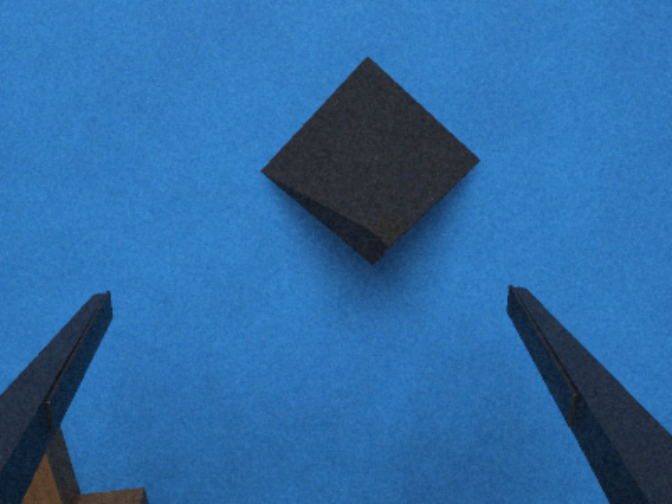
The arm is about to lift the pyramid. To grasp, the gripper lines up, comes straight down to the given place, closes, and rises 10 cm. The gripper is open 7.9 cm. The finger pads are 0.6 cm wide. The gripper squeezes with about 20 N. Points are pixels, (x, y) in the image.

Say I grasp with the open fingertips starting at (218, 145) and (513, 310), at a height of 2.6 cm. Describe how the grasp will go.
It's held firmly, and lifts cleanly.
